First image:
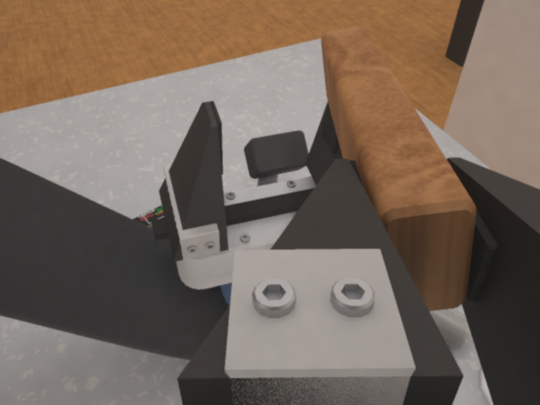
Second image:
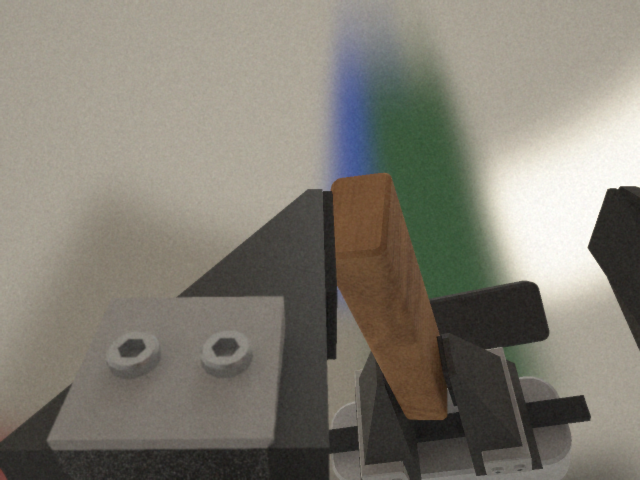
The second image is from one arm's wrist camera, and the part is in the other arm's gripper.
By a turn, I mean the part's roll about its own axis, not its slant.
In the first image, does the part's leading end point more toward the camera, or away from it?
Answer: away
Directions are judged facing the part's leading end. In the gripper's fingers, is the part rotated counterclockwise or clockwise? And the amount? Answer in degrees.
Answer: clockwise, 9.1°
